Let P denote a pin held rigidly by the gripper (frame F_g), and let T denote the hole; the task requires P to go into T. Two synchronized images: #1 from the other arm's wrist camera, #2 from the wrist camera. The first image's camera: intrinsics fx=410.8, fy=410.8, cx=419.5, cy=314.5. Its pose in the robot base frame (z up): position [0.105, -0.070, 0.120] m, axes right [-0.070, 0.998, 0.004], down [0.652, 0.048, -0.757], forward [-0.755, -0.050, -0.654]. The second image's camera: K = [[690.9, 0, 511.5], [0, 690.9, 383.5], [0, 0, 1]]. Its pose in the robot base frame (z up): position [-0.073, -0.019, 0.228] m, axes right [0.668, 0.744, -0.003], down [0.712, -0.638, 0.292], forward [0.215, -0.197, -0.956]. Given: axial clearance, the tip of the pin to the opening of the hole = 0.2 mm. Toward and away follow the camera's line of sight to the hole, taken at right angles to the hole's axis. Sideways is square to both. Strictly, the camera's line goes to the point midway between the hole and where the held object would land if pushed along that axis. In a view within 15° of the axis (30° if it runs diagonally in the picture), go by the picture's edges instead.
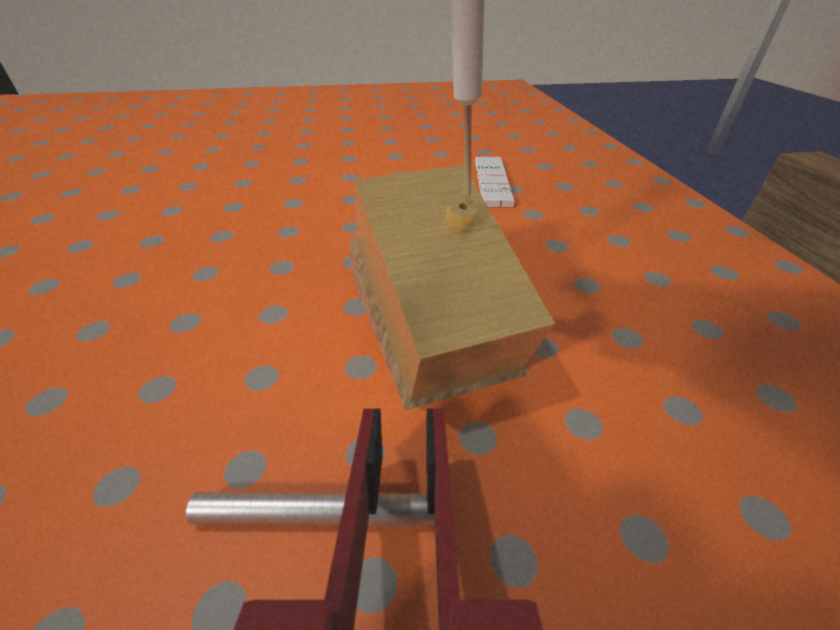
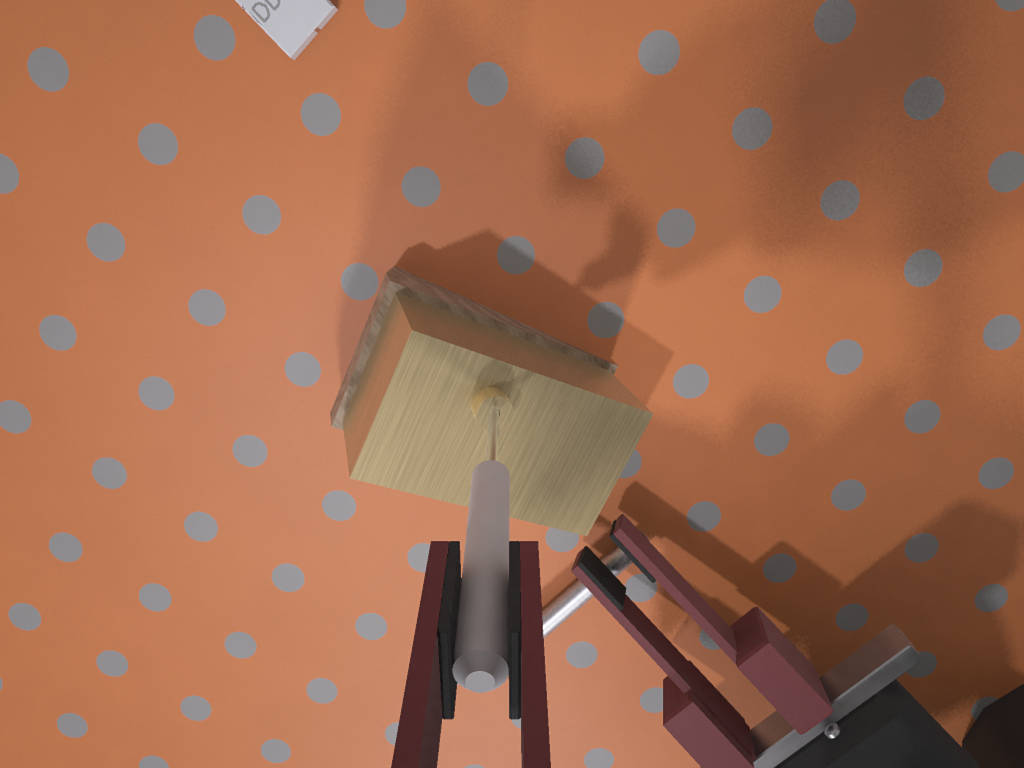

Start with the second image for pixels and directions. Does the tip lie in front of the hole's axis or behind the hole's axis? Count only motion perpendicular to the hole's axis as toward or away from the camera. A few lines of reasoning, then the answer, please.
The second image: tip at (494, 406), hole at (494, 413)
The first image: tip at (467, 203), hole at (463, 206)
Let g be the gap along the axis, d the offset away from the second image's camera, and s the offset to the right in the second image
s ≈ 1.0 mm
In the second image it looks -1.7 mm out along the axis: 0.5 g + 0.86 d = -1.7
In the first image it looks 1.4 mm out along the axis: 0.75 g - 0.66 d - 0.08 s = 1.4
Solving: g = 0.2 mm, d = -2.1 mm
Final answer: In front

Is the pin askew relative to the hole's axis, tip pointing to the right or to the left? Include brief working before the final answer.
Tip at (494, 406)
50 mm back along its center line: (488, 515)
If it were straight, that would be at (556, 512)
The difference has a component of 59.6 px to the left
At about 4.99 px/mm, that's 59.6 / 4.99 = 11.9 mm
Its back end leans asin(11.9 / 50) = 14° that way, so its tip points to the right
Final answer: Right

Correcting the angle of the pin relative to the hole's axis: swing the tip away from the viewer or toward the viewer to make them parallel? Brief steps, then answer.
Tip at (494, 406)
50 mm back along its center line: (488, 515)
If it were straight, that would be at (556, 512)
The difference has a component of 25.8 px toward the viewer
At about 3.95 px/mm, that's 25.8 / 3.95 = 6.5 mm
Its back end leans asin(6.5 / 50) = 7° that way, so its tip points away from the viewer
Final answer: Toward
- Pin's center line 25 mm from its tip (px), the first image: (467, 131)
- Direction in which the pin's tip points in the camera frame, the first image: [0.08, 0.70, 0.71]
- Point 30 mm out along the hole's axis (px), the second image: (527, 470)
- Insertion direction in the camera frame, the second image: [-0.27, -0.40, 0.88]
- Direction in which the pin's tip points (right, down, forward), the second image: [0.00, -0.40, 0.92]
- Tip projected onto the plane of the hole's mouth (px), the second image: (494, 406)
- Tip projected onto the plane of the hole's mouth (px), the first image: (467, 203)

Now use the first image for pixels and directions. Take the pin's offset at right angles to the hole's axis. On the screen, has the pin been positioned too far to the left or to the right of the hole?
It has been positioned too far to the right.

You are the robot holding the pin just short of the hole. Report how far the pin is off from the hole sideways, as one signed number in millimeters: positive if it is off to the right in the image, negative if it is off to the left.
+1.2 mm
